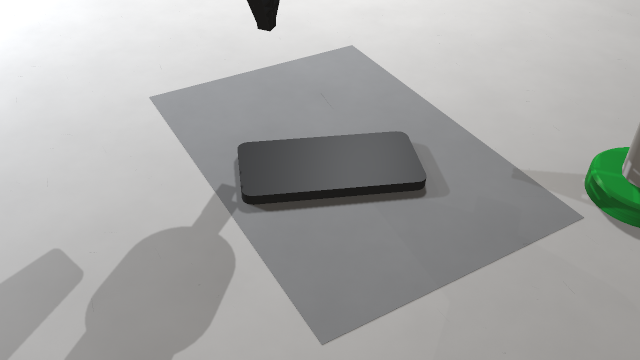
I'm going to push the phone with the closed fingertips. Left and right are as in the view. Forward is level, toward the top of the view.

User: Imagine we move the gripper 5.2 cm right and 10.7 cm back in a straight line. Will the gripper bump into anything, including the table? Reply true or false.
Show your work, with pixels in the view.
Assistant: Path of the gripper's tip: (266, 27) to (326, 91)
Height above the table: 9.9 cm to 9.9 cm
Nothing is in the way.
Answer: false
